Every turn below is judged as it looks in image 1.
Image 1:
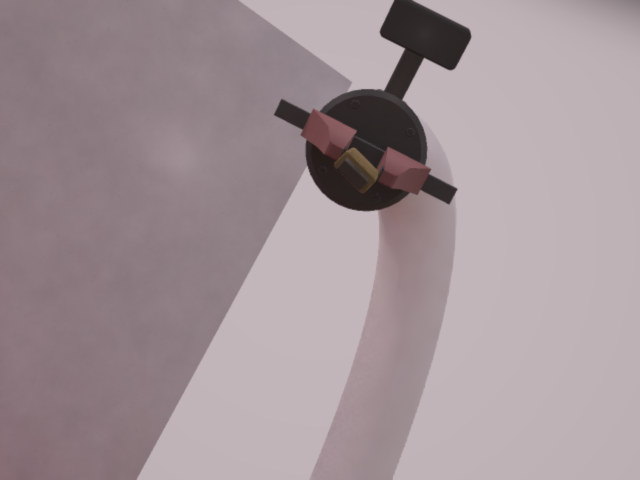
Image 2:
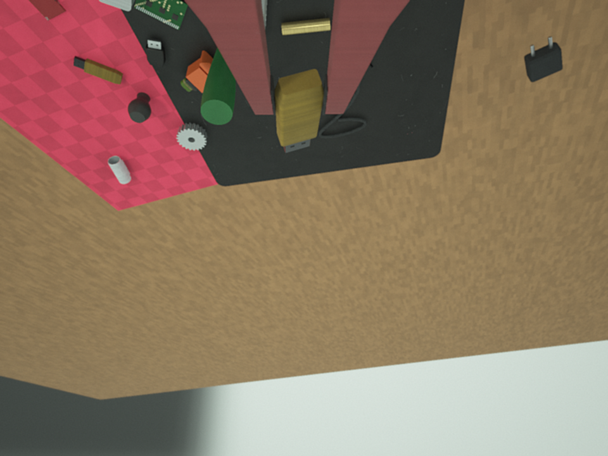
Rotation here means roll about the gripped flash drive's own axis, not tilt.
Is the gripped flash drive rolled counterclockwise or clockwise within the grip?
Clockwise
